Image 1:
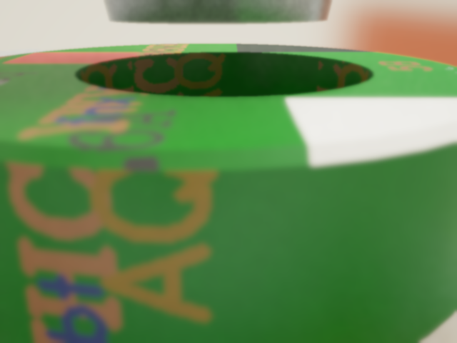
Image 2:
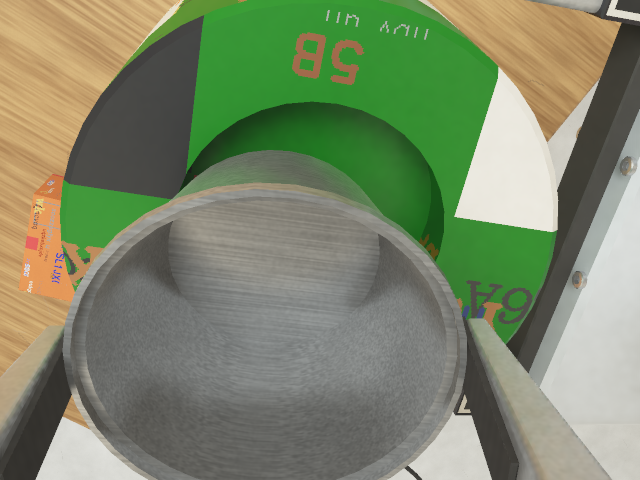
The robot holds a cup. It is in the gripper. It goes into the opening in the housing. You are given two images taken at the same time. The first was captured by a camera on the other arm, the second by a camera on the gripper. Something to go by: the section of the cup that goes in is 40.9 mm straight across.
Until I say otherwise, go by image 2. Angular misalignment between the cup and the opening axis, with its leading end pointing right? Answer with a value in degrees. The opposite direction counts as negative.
1
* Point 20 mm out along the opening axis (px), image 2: (314, 287)
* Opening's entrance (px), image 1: (224, 68)
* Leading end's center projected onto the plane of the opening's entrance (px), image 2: (274, 233)
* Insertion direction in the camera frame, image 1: [0.00, 0.94, 0.34]
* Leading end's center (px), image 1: (218, 19)
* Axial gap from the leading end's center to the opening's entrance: 8.2 mm
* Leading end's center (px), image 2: (274, 253)
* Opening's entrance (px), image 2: (310, 233)
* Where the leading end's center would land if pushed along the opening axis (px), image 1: (219, 63)
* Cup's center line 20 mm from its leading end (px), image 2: (270, 315)
